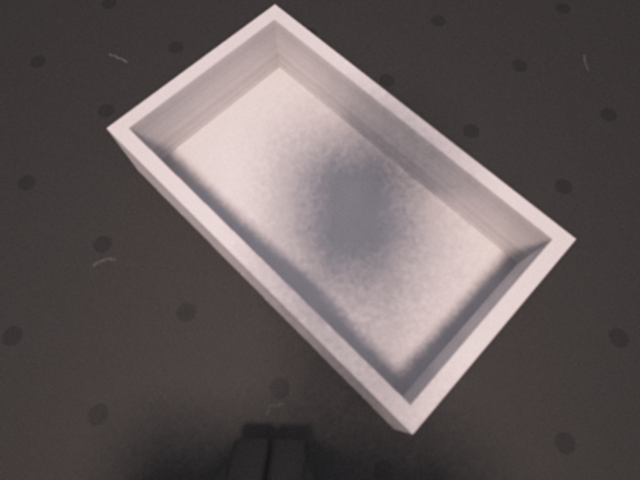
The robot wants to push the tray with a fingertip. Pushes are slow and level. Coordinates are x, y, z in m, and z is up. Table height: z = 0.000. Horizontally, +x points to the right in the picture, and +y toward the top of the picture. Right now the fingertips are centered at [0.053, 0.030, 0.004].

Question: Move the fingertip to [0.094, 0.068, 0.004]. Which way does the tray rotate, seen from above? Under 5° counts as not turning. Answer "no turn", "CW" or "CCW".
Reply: CCW

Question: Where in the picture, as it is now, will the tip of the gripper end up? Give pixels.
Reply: [427, 302]

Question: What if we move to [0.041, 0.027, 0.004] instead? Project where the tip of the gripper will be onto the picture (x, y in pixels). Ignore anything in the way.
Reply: [218, 472]
